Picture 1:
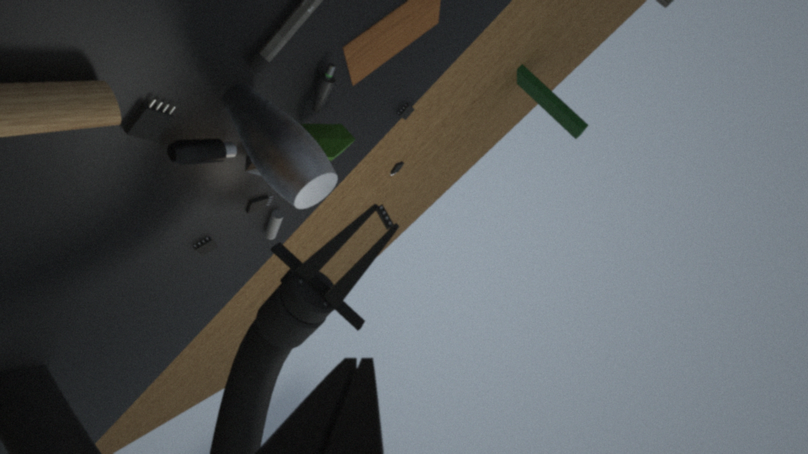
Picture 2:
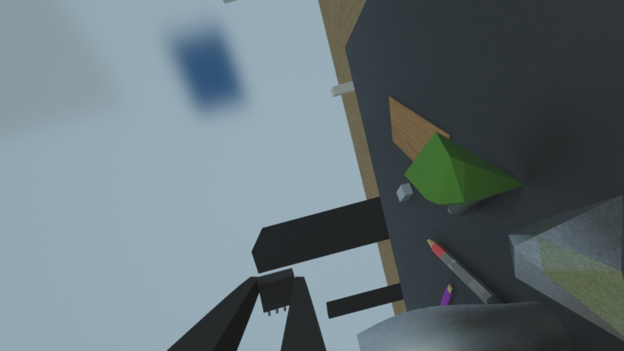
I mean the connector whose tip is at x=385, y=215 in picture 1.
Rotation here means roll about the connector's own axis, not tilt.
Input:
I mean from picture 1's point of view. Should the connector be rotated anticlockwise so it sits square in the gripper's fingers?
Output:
Yes
